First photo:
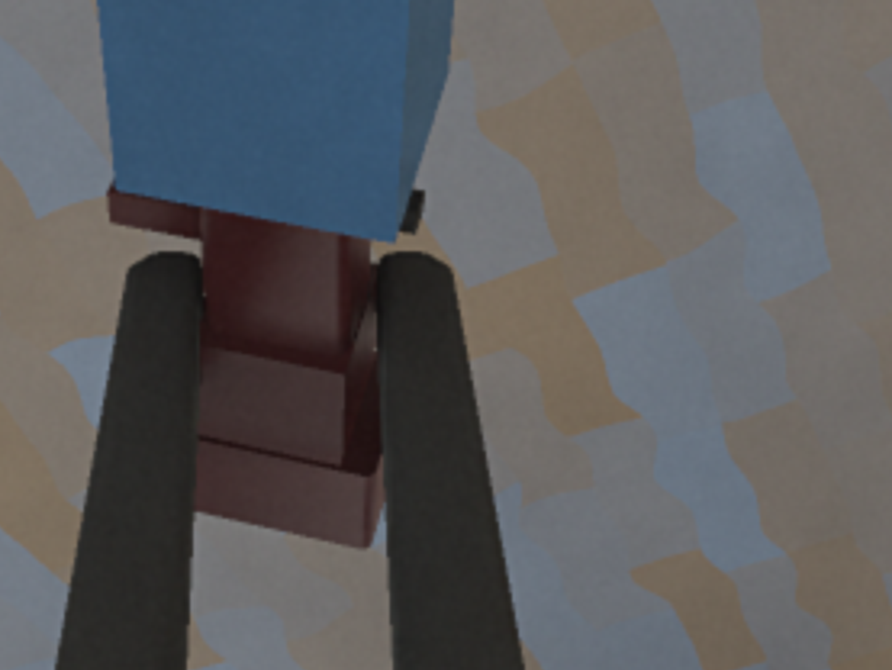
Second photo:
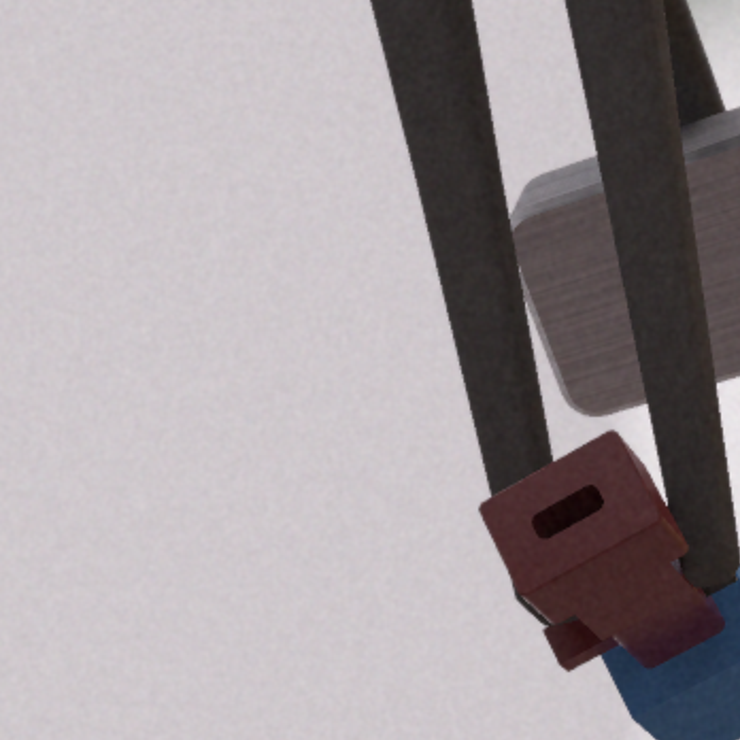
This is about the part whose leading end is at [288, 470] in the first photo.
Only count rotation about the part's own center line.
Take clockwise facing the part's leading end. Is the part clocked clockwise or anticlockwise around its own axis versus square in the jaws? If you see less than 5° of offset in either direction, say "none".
anticlockwise
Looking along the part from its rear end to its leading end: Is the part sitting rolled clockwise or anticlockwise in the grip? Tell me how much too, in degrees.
15° clockwise
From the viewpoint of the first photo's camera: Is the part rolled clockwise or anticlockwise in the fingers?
clockwise
